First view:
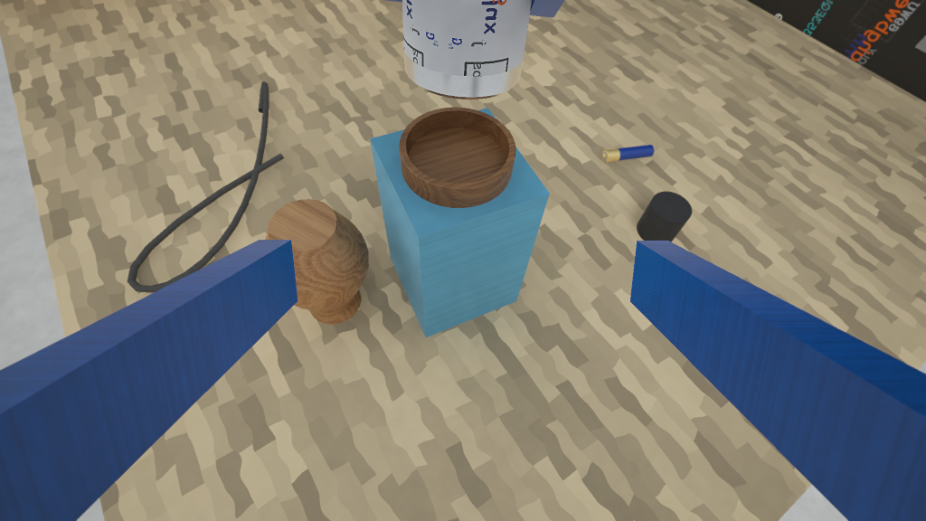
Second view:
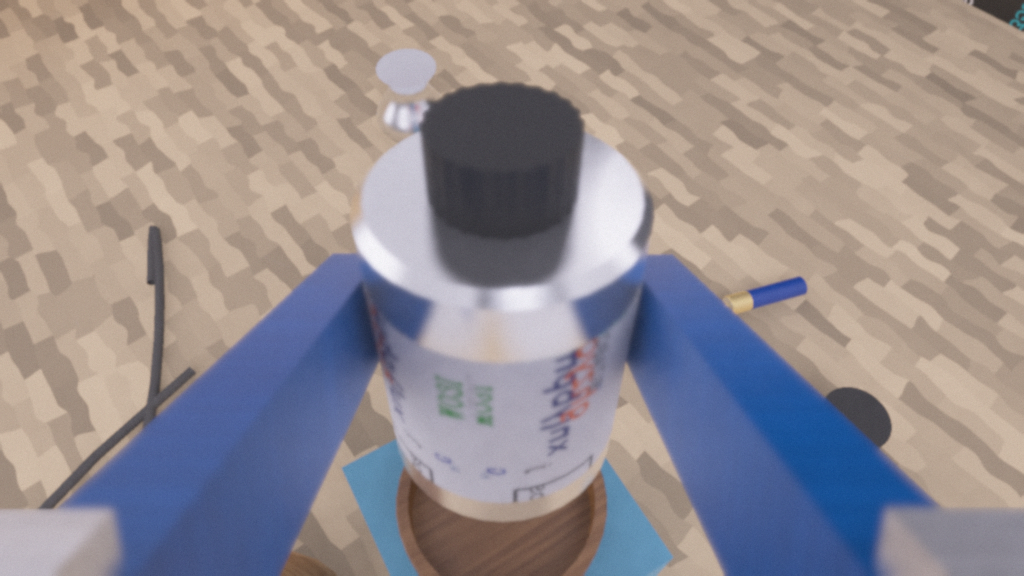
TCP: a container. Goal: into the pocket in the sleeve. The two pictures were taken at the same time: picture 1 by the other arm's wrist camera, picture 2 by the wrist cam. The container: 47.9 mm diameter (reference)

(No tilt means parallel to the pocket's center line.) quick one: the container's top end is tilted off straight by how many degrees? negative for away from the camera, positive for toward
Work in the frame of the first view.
-11°

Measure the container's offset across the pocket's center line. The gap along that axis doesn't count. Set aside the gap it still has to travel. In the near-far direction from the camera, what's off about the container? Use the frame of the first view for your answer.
It's too far from the camera.

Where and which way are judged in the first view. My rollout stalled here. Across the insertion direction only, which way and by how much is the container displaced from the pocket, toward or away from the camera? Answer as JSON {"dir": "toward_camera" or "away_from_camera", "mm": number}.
{"dir": "away_from_camera", "mm": 6.3}

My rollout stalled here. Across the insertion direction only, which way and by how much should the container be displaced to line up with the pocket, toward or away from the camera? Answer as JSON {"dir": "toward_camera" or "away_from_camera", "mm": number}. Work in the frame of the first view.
{"dir": "toward_camera", "mm": 6.3}

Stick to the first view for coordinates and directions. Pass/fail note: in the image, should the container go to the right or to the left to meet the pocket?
To the left

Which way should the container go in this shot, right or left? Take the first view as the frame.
It should go left.
